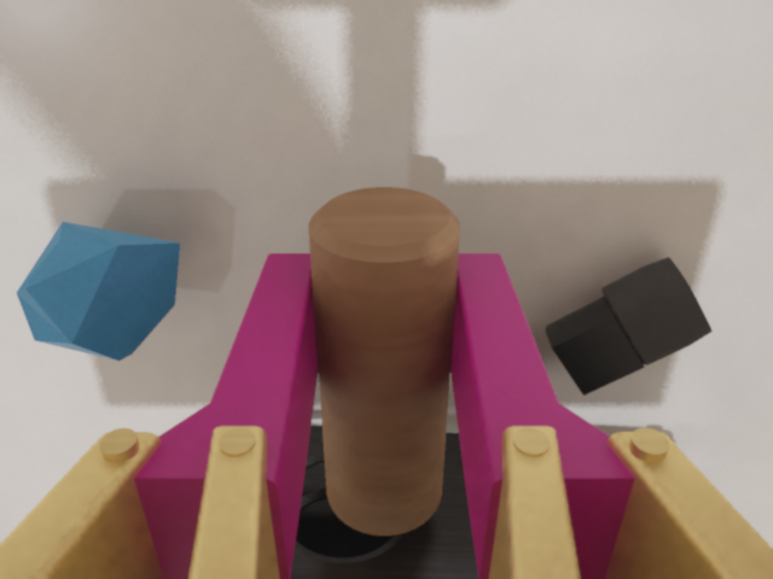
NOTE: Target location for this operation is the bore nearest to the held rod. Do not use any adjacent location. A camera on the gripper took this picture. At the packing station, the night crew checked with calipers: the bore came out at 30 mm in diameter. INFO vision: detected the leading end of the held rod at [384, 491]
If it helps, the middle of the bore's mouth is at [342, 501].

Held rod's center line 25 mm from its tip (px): [384, 415]
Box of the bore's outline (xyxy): [280, 455, 404, 554]
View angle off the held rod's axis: 40°
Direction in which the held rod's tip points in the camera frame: [0.00, 0.85, 0.53]
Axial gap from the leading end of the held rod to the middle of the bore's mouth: 4.2 mm
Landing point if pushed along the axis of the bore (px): [383, 503]
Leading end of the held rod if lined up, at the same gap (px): [343, 489]
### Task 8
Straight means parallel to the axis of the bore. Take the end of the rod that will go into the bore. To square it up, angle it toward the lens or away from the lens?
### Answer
Toward the lens
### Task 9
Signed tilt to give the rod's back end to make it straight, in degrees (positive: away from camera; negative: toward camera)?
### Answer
+2°
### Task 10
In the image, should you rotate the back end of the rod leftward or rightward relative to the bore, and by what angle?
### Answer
Rightward, 4°
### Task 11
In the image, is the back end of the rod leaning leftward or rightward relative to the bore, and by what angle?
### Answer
Leftward, 4°
